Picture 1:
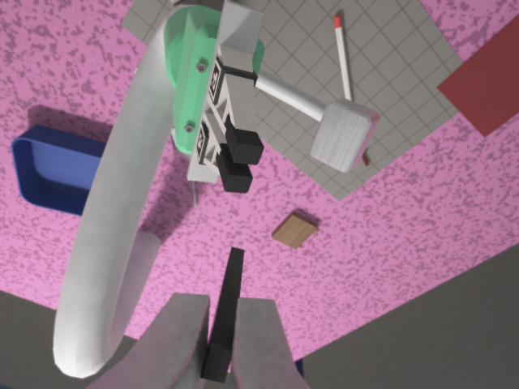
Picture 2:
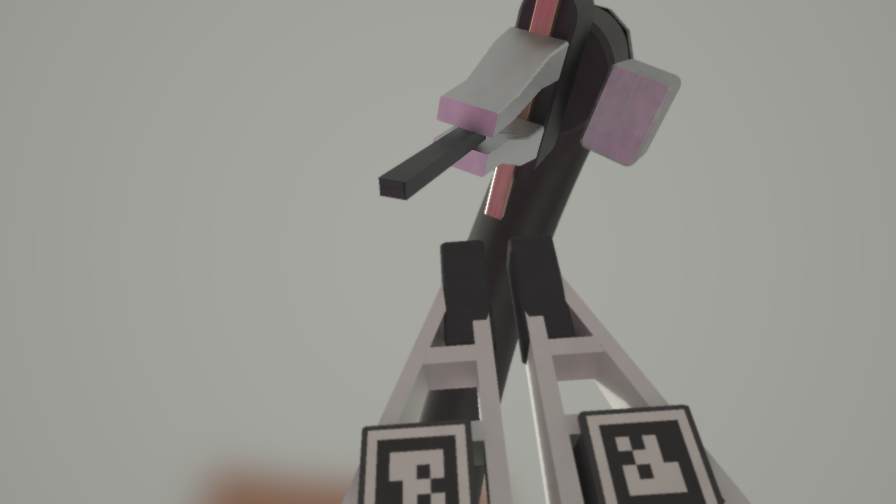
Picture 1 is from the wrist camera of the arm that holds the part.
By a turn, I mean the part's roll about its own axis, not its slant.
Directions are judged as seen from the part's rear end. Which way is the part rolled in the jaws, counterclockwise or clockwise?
clockwise
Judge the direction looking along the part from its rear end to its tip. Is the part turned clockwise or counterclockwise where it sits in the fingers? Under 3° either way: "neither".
clockwise
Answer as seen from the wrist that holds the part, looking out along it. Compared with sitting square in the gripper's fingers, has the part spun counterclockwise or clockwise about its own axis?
clockwise
